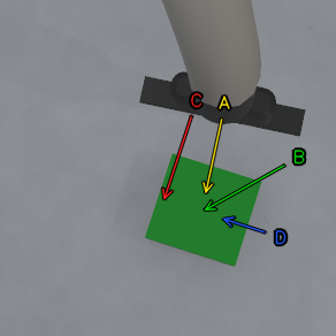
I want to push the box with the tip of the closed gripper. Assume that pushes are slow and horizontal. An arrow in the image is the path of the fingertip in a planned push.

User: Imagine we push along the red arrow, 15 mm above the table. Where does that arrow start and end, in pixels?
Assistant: From [191, 116] to [164, 198]

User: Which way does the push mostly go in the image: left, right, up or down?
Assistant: down

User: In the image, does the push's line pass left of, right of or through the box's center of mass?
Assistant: Left of it

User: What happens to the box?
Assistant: It slides, and turns counterclockwise by about 30° (seen from above).
